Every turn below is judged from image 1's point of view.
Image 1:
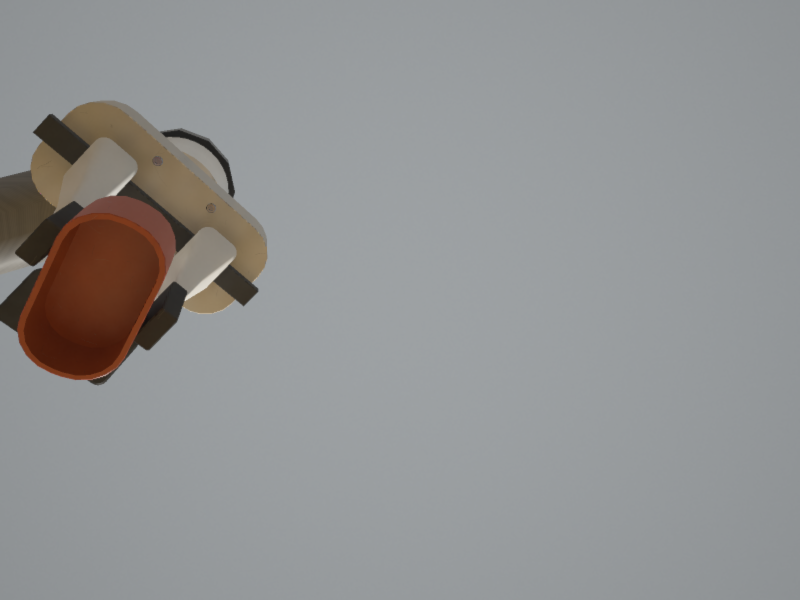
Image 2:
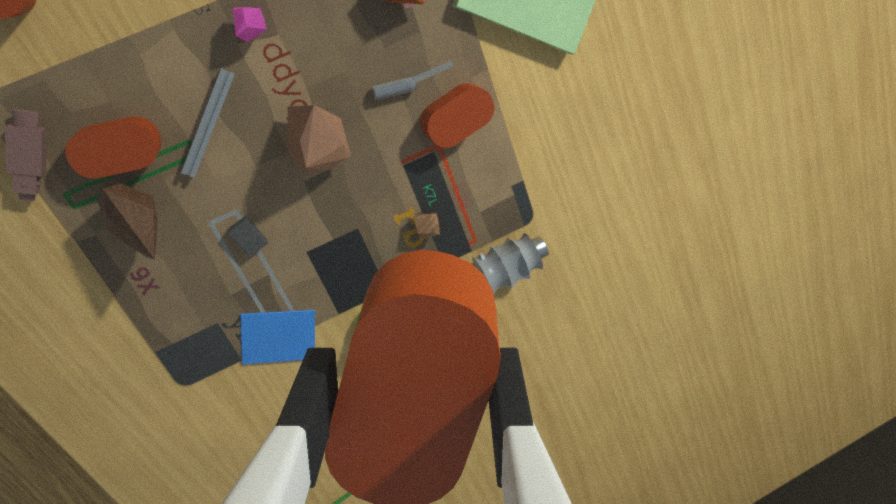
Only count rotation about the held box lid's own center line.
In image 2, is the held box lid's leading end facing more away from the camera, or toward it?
away
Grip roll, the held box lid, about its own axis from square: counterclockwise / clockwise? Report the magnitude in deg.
15 degrees counterclockwise
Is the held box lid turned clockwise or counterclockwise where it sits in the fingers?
counterclockwise
